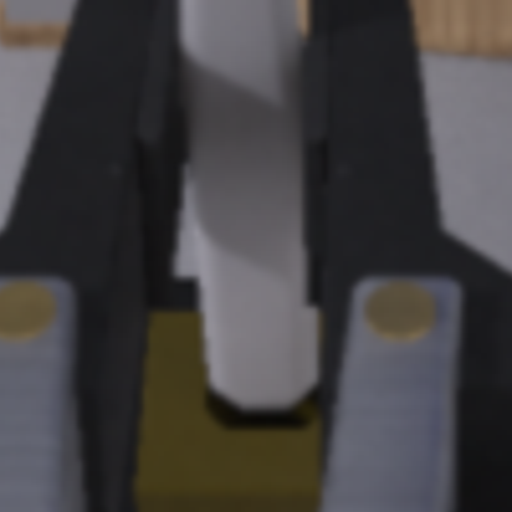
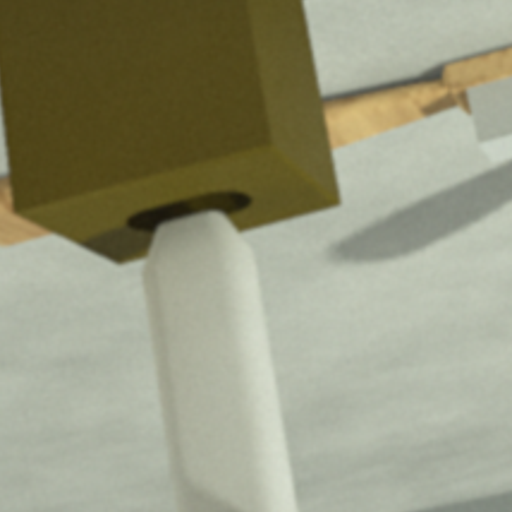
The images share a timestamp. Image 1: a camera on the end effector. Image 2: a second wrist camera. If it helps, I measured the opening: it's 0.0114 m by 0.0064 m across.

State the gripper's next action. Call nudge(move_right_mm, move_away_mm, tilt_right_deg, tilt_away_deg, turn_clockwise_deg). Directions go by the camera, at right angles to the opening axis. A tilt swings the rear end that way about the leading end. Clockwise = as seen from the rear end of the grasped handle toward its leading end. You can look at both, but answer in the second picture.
nudge(0.0, 0.0, 0, 0, 0)
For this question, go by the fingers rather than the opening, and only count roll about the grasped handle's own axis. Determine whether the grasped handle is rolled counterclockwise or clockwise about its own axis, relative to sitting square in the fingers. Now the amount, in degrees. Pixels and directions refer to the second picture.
0°
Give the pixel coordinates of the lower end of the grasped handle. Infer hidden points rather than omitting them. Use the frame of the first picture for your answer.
x=265, y=392
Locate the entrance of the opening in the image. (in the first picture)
x=265, y=397
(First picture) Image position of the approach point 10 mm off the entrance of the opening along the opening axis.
x=262, y=342
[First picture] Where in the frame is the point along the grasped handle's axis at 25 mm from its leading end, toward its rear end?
x=255, y=245
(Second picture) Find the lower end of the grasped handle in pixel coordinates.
x=191, y=222
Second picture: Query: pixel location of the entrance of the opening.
x=189, y=211
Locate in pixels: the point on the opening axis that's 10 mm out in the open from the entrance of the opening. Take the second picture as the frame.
x=205, y=315
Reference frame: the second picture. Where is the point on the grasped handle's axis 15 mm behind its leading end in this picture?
x=216, y=379
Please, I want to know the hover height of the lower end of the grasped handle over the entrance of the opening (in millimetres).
1.0
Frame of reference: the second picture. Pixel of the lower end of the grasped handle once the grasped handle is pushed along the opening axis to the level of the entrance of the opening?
x=189, y=211
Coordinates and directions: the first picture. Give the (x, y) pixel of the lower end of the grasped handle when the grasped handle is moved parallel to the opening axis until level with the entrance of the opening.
x=265, y=397
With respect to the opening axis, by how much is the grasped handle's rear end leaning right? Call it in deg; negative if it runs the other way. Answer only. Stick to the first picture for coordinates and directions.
0
